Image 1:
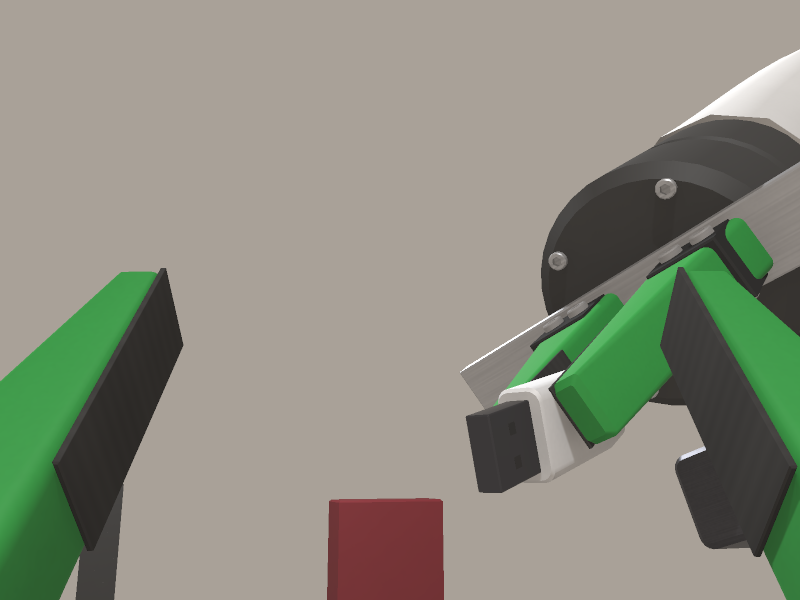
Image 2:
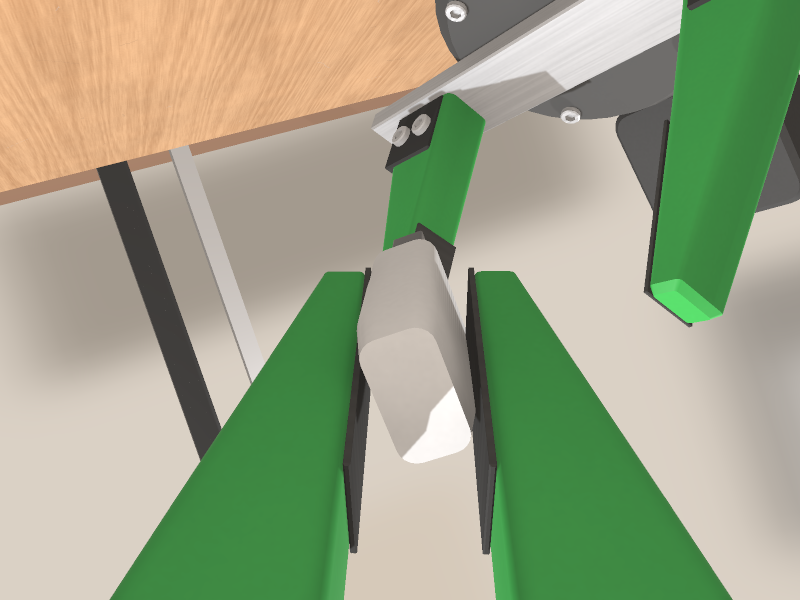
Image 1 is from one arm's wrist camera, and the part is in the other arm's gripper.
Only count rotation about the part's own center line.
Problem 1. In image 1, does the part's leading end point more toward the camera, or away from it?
Toward

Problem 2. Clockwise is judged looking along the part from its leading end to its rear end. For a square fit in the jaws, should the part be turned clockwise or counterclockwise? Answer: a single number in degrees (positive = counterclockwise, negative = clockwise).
20

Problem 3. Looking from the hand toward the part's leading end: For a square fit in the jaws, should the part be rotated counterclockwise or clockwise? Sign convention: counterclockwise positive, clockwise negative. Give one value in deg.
-20

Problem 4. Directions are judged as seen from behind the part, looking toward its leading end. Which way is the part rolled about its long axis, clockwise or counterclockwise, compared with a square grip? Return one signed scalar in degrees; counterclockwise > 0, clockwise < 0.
20
